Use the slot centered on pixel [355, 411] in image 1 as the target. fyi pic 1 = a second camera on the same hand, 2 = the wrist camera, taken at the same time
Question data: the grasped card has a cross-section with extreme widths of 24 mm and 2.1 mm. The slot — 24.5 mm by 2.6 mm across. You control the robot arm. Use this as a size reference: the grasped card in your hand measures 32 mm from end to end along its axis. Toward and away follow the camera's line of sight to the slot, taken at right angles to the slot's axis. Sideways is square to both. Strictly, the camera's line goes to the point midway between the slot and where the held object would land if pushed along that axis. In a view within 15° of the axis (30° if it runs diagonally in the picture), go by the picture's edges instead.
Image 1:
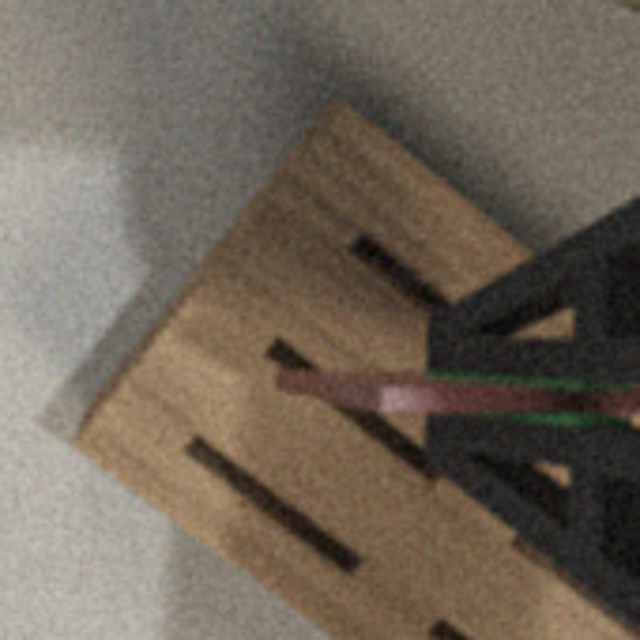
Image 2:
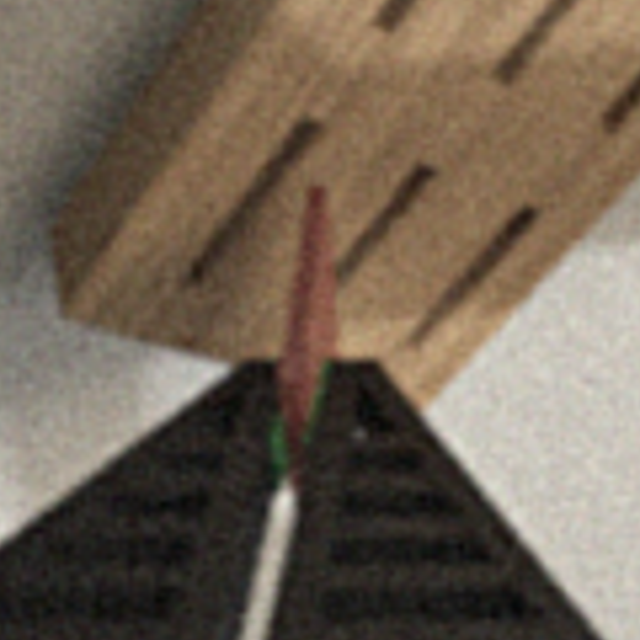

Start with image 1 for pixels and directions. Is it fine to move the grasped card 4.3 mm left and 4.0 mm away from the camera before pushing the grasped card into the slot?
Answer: Not yet. Swing the grasped card's tail end 16° left and 8° away from the camera, pivoting on its leading end. Roll it 36° clockwise, as seen from its tail end. Then make that move, and slide it straight in.
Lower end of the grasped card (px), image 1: (385, 380)
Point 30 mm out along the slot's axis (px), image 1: (396, 520)
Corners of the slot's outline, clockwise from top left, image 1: (277, 336), (446, 466), (431, 483), (262, 354)
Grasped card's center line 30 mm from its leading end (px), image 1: (515, 398)
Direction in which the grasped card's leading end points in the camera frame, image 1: [-0.18, -0.01, 0.98]
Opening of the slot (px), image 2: (365, 246)
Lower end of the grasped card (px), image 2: (325, 280)
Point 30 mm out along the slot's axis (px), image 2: (427, 456)
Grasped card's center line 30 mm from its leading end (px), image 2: (301, 469)
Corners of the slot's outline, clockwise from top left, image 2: (419, 164), (438, 172), (315, 322), (295, 315)
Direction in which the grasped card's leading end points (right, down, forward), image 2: [0.00, -0.65, 0.76]
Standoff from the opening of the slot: 6.1 mm
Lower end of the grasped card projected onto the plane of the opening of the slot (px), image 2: (314, 240)
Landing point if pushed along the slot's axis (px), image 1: (377, 364)
